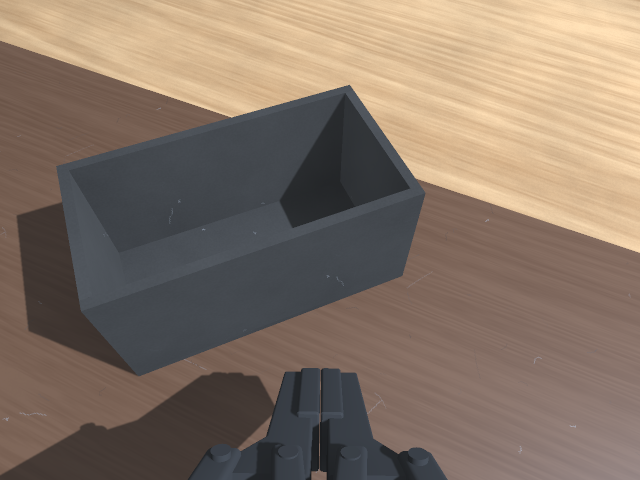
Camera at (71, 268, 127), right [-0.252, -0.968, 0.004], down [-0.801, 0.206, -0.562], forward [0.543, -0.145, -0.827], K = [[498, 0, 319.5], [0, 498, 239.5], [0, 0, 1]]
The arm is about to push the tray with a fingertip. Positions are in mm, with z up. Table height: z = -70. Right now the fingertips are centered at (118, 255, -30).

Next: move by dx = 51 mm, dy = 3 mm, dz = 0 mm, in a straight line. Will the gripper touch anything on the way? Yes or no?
Yes

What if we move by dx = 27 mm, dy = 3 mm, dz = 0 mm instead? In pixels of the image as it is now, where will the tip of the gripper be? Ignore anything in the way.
(292, 318)
